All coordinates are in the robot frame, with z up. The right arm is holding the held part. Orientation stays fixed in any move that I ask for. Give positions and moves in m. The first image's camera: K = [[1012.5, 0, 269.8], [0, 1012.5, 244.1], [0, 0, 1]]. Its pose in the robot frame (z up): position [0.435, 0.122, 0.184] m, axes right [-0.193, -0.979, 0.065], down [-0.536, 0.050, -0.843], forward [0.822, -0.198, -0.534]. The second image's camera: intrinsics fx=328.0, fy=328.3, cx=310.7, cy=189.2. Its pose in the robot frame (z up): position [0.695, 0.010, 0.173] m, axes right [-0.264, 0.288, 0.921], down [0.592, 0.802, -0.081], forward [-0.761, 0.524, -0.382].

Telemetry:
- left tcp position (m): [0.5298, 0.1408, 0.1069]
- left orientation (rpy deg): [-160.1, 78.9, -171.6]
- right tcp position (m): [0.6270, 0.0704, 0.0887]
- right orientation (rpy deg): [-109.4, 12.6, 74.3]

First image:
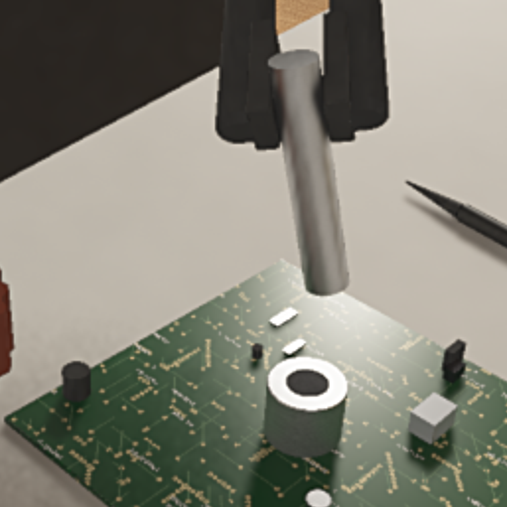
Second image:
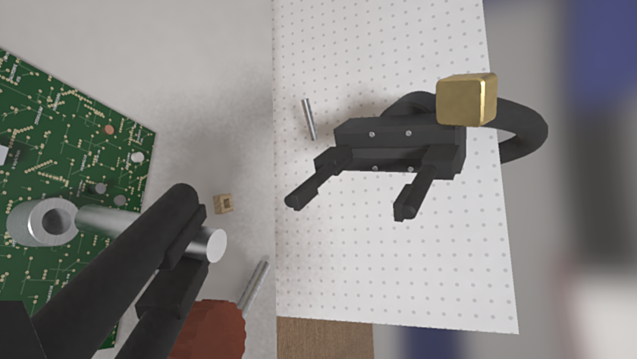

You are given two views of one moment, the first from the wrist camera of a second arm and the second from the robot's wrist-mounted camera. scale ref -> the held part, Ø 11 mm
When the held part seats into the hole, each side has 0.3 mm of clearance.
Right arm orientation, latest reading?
[-109.4, 12.6, 74.3]

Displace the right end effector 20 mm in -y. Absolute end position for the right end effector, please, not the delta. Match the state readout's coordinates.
[0.6270, 0.0504, 0.0887]

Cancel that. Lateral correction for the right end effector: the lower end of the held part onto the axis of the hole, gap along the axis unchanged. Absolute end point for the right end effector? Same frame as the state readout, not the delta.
[0.6234, 0.0736, 0.0887]
